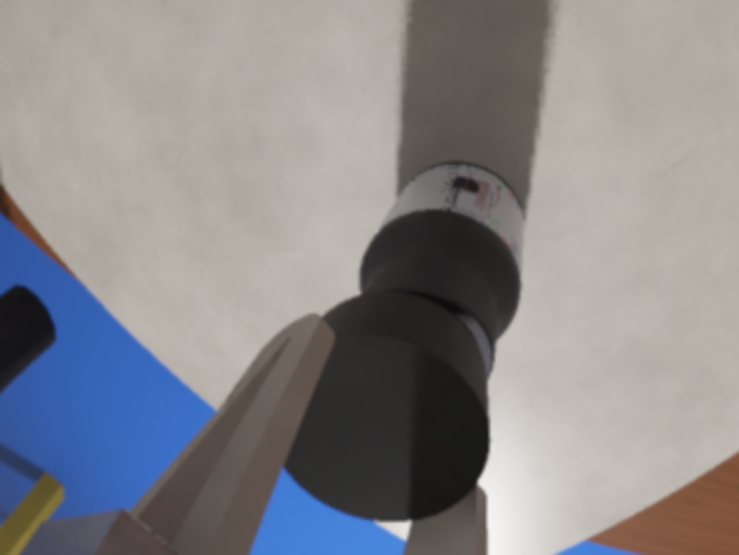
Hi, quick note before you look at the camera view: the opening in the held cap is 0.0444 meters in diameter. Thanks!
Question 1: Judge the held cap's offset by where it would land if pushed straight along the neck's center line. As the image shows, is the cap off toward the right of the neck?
No

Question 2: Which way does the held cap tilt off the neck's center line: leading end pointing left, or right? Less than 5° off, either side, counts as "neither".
neither

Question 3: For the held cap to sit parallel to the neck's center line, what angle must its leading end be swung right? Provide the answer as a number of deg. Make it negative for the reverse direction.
1.2

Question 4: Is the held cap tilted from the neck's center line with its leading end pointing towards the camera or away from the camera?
away

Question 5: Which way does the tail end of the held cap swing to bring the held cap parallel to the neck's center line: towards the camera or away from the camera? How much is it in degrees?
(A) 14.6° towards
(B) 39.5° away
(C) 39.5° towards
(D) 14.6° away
D
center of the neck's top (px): [417, 353]
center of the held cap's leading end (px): [392, 379]
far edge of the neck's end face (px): [400, 402]
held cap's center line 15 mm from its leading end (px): [384, 407]
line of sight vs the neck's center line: 39.3°
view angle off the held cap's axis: 28.1°
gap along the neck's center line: 12.9 mm
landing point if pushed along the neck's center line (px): [403, 350]
